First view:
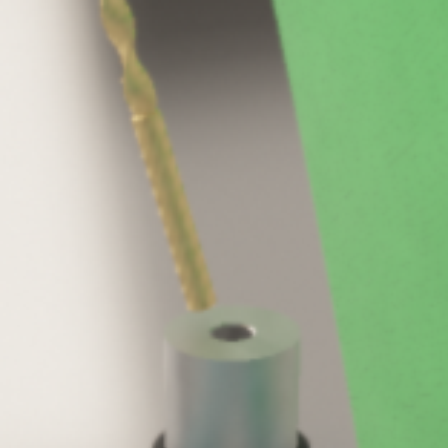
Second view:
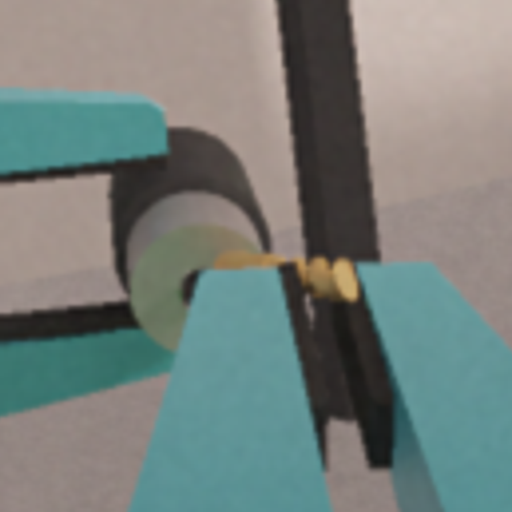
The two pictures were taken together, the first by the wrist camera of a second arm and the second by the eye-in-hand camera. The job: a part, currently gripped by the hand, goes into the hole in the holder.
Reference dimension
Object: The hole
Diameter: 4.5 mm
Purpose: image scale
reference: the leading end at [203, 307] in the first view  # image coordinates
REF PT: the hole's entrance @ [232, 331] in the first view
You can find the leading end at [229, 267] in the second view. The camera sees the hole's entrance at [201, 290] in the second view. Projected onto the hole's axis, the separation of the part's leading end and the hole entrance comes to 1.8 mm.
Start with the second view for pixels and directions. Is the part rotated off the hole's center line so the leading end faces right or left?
left
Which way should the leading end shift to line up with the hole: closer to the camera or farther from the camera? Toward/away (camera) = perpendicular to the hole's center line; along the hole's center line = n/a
farther
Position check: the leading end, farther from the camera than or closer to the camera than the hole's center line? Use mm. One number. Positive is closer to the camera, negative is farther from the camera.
2
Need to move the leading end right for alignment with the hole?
no
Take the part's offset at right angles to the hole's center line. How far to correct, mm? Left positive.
3 mm
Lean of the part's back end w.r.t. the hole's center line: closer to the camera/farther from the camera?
closer
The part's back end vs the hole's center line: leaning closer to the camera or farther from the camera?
closer
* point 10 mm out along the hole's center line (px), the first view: [232, 244]
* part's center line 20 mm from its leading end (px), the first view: [151, 132]
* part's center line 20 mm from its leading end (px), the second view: [268, 271]
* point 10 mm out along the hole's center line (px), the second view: [209, 321]
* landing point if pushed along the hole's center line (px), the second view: [228, 262]
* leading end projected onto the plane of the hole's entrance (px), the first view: [203, 322]
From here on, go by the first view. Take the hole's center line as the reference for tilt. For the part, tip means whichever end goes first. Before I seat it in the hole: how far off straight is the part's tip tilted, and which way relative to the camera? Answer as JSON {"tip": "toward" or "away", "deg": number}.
{"tip": "toward", "deg": 5.1}
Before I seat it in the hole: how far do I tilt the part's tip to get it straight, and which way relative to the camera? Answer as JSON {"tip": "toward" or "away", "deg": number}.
{"tip": "away", "deg": 5.1}
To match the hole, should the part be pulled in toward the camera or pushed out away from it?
Pulled in
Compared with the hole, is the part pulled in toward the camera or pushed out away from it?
Pushed out
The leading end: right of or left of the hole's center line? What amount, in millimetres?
3 mm left
